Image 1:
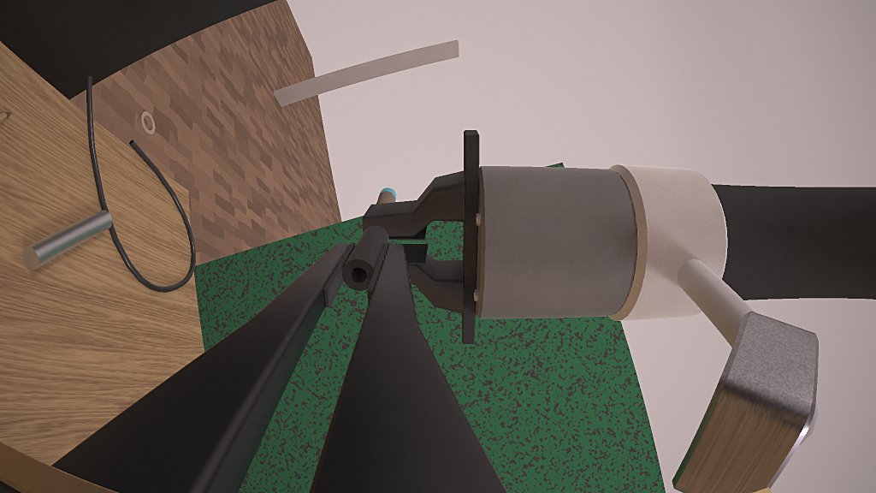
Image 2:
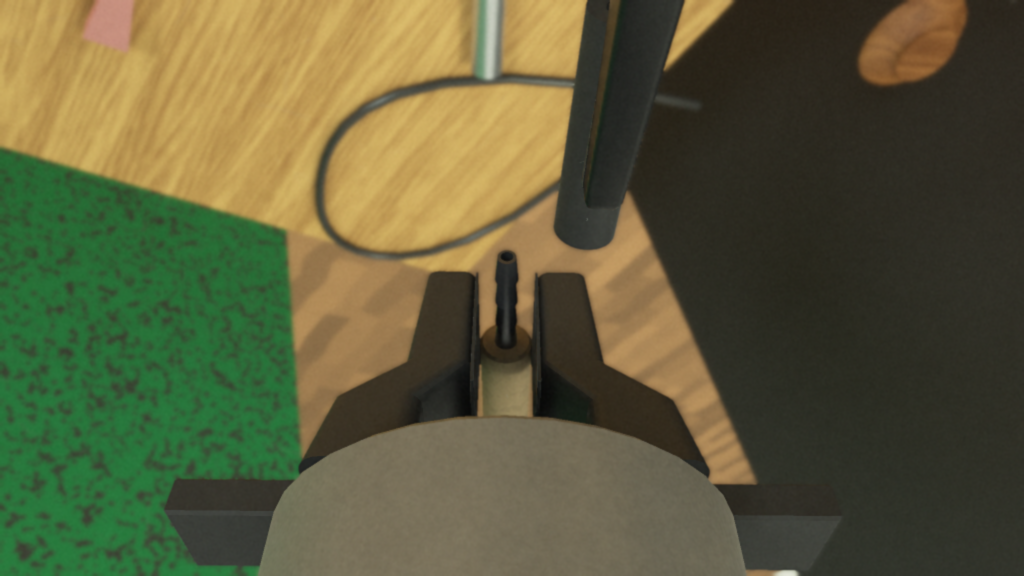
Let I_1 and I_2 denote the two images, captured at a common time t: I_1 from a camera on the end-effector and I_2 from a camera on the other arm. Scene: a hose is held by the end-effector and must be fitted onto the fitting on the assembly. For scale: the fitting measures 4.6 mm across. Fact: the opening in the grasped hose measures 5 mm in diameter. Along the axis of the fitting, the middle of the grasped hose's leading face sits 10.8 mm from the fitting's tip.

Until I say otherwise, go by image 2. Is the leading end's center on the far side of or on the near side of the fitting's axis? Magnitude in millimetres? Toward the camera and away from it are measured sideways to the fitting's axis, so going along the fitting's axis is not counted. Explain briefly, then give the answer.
Image 2: leading end at (583, 230), fitting at (506, 256)
Image 1: leading end at (375, 238), fitting at (370, 257)
Let g be the gap along the axis, d the offset away from image 2's camera, and s the offset to the right in image 2
s ≈ 12.8 mm
In image 2 it looks 4.4 mm out along the axis: 0.7 g + 0.72 d - 0.05 s = 4.4
In image 1 it looks 0.0 mm across the axis (right is positive): -0.97 d - 0.25 s = 0.0
Solving: g = 10.6 mm, d = -3.3 mm
Answer: near side, 3.3 mm
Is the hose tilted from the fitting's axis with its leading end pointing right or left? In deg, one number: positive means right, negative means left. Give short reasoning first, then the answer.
Leading end at (583, 230)
10 mm back along its center line: (592, 182)
If it were straight, that would be at (589, 183)
The difference has a component of 3.6 px right
At about 6.5 px/mm, that's 3.6 / 6.5 = 0.6 mm
Its rear end leans asin(0.6 / 10) = 3° that way, so its leading end points left
Answer: -3
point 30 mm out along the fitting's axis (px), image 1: (360, 290)
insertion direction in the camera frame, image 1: [-0.03, -0.35, 0.94]
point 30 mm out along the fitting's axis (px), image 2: (508, 115)
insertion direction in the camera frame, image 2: [-0.01, 0.67, 0.75]
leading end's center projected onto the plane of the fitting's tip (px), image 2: (578, 274)
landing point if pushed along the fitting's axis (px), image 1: (378, 228)
